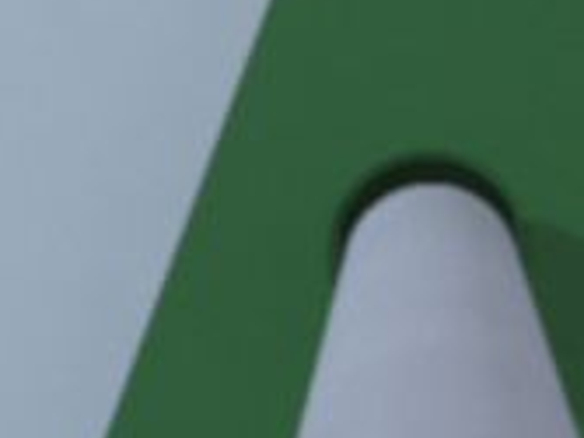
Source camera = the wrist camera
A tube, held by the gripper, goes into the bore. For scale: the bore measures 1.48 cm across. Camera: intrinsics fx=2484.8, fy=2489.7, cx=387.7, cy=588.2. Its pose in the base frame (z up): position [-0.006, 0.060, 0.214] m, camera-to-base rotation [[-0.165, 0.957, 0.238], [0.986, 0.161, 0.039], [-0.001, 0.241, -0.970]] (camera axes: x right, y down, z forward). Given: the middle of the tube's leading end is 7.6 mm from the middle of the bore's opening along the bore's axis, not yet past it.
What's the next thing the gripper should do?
It's lined up and straight, so guide it straight in.
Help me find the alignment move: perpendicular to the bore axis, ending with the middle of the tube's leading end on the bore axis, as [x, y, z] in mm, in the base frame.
[-0.5, 0.0, 0.0]
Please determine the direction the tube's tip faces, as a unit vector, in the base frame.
[0.00, 0.01, -1.00]
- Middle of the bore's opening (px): (429, 255)
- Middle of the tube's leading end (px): (431, 272)
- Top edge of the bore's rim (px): (430, 159)
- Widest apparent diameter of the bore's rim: 189 px
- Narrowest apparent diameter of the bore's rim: 187 px
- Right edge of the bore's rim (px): (524, 255)
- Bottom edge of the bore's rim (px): (429, 348)
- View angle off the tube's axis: 7°
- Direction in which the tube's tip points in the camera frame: [0.01, -0.24, 0.97]
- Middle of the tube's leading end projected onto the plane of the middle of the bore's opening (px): (429, 260)
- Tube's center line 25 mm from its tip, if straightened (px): (437, 317)
